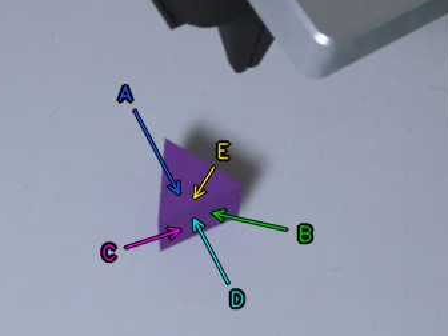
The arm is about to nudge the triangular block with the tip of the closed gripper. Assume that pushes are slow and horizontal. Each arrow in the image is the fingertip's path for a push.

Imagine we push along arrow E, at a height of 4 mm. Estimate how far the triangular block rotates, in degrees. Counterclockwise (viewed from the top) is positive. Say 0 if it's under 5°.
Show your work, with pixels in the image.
The push goes from [214, 167] to [194, 197].
In the image, it goes mostly down.
The center of mass is at [188, 197]. Projected to the push's height, it's at [188, 209].
The push's line passes through the center of mass.
Pushing down, through the center of mass, slides it with almost no turn.
Answer: 0
